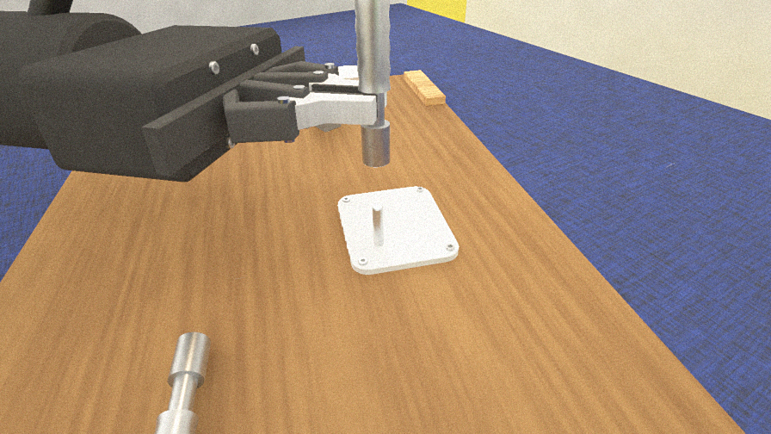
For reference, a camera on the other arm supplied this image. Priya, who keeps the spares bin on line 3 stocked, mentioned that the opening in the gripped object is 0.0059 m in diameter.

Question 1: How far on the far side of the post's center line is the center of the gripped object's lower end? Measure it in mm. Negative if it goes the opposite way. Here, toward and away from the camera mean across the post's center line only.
-0.1

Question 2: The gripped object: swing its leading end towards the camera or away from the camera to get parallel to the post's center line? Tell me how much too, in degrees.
Away, 5°

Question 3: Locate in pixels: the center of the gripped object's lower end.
(376, 161)

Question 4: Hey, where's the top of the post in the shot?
(377, 206)

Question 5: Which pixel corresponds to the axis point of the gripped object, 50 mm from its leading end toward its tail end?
(373, 44)

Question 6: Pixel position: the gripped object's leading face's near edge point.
(376, 167)

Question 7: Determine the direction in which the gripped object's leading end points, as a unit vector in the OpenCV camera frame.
[0.01, 0.84, 0.54]

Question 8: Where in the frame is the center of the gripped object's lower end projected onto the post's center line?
(376, 161)

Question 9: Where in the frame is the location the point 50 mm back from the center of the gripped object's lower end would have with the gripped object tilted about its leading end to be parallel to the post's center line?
(373, 46)

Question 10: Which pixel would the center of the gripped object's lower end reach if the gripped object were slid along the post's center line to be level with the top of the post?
(377, 206)
